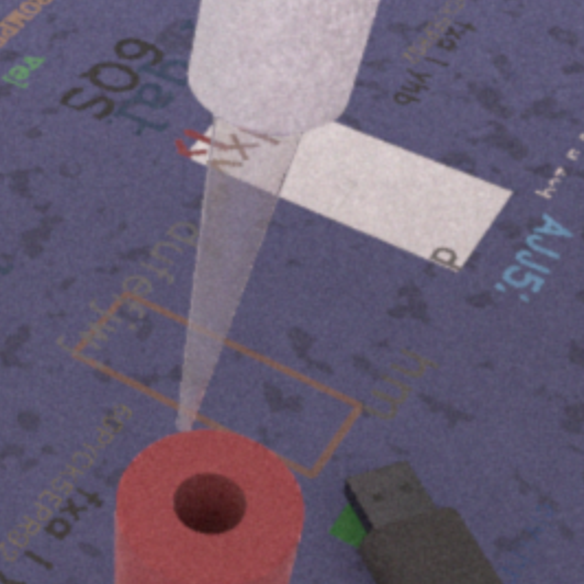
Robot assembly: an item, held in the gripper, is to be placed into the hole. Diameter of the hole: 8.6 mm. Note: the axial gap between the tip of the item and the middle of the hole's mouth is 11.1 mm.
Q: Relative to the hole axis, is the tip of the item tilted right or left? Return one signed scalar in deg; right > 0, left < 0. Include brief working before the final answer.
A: Tip at (183, 426)
30 mm back along its center line: (235, 215)
If it were straight, that would be at (201, 229)
The difference has a component of 32.5 px right
At about 11.09 px/mm, that's 32.5 / 11.09 = 2.9 mm
Its upper end leans asin(2.9 / 30) = 6° that way, so its tip points left
Answer: -6
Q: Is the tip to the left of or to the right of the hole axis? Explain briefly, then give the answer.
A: Tip at (183, 426), hole at (209, 503)
Gap along the axis ≈ 11.1 mm
Pushed straight in, it lands at (178, 481)
Its miss has a component of 33.0 px left
Scale that way ≈ 8.61 px/mm
Offset = 33.0 / 8.61 = 3.8 mm
Answer: Left
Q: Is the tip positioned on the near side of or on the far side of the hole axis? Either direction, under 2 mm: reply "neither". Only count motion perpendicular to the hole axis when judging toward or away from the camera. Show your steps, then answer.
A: Tip at (183, 426), hole at (209, 503)
Gap along the axis ≈ 11.1 mm
Pushed straight in, it lands at (178, 481)
Its miss has a component of 17.9 px to the far side
Scale that way ≈ 7.12 px/mm
Offset = 17.9 / 7.12 = 2.5 mm
Answer: Far side
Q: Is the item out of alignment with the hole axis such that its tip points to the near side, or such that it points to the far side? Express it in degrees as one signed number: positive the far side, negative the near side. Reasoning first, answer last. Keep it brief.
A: If it were straight, the item would be seen about 36° from end-on
It's seen about 41° from end-on
Its upper end leans 41 - 36 = 5° to the far side, so its tip points to the near side
Answer: -5
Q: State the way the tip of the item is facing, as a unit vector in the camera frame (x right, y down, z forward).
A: [-0.06, 0.62, 0.78]
